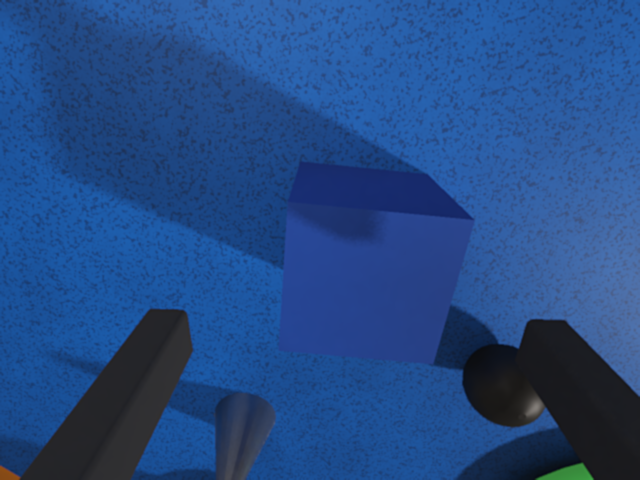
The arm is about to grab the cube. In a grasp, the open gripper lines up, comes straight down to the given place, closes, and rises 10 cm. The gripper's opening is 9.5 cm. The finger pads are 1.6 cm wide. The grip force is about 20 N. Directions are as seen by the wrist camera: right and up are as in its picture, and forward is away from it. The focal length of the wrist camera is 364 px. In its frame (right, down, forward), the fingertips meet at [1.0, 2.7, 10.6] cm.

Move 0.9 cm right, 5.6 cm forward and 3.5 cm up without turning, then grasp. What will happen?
It's held firmly, and lifts cleanly.

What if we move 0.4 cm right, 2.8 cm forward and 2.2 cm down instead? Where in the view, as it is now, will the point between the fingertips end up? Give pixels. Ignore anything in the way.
[359, 374]
